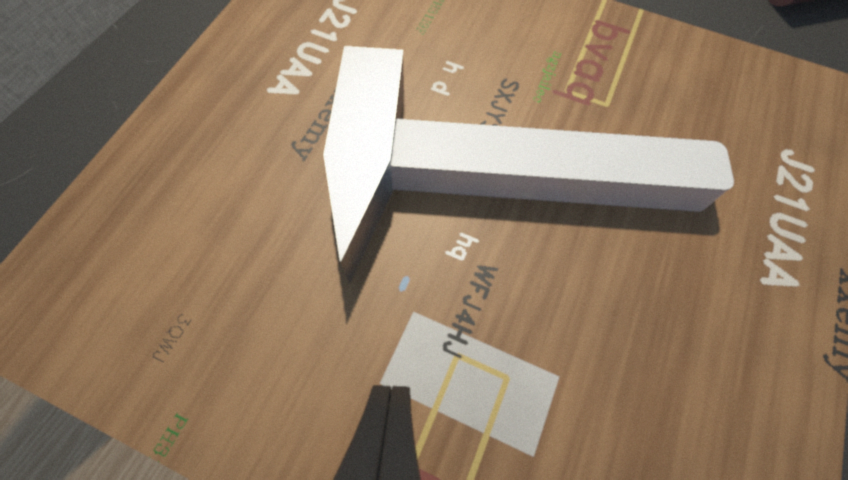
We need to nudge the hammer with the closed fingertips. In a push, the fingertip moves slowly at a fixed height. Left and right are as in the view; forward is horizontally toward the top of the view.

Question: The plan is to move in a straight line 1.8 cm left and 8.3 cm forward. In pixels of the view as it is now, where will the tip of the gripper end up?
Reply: (354, 196)

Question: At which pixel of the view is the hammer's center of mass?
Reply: (381, 143)

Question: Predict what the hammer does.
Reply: It slides, and turns clockwise by about 20° (seen from above).
